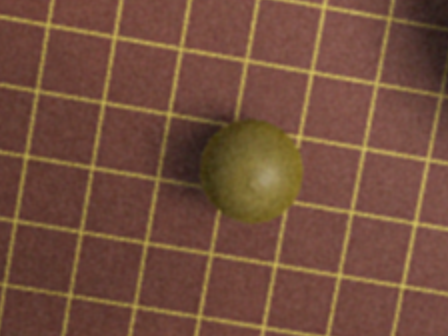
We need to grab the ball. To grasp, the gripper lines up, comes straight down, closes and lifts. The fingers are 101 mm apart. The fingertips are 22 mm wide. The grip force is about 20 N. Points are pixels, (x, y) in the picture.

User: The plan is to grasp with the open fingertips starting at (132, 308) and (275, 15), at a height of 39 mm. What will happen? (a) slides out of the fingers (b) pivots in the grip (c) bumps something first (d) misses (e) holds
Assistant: d
